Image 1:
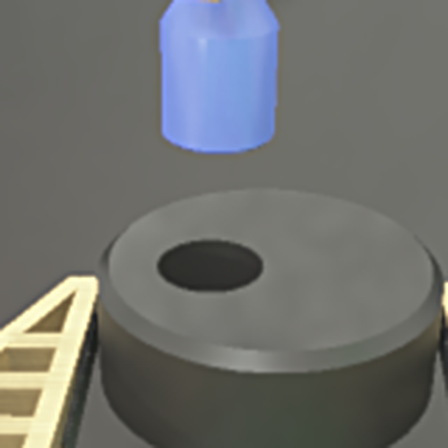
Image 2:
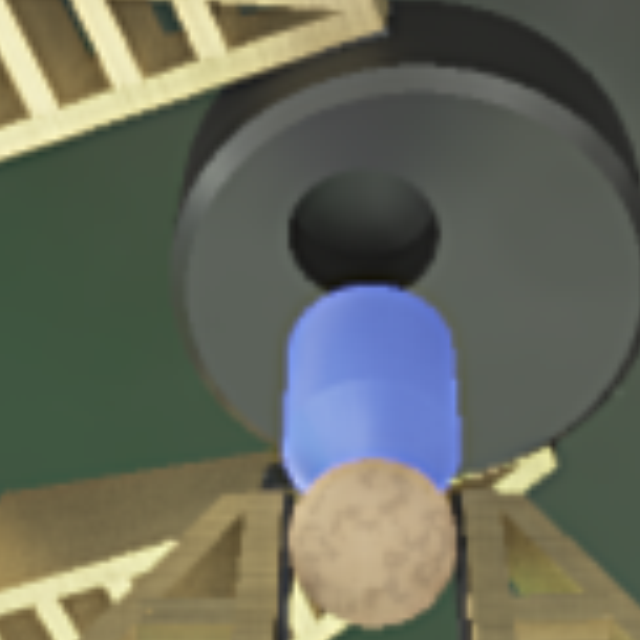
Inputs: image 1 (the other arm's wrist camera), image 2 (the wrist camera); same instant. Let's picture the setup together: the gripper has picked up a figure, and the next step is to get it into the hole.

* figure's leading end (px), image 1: (218,133)
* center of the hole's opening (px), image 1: (210,265)
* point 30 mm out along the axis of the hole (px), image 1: (212,38)
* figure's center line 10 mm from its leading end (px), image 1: (219,53)
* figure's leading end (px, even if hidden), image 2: (371,352)
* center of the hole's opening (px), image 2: (363,236)
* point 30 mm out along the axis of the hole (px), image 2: (364,429)
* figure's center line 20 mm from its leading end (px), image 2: (372,501)
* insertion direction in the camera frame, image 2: [-0.01, -0.54, 0.84]
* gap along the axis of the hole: 18.1 mm
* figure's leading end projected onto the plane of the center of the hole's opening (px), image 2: (370,242)
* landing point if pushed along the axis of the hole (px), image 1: (217,264)

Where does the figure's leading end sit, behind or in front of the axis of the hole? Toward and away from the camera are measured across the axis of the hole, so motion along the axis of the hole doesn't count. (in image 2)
behind

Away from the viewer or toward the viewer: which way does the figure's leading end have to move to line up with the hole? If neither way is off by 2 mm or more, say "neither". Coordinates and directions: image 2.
neither

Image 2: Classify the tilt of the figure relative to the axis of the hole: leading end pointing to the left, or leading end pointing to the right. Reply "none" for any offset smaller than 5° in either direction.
none

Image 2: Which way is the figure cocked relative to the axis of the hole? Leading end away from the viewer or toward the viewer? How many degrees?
0.0°

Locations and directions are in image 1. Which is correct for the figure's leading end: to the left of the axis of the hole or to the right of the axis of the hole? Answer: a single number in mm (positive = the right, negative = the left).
0.8

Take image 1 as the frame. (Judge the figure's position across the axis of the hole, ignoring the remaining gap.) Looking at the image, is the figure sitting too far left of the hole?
No
